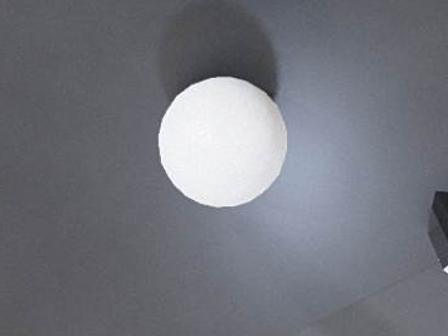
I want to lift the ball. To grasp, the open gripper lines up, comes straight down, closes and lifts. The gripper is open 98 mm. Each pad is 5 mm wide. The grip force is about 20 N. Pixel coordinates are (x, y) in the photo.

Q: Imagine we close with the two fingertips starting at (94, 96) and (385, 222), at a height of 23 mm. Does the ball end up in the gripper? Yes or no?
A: Yes
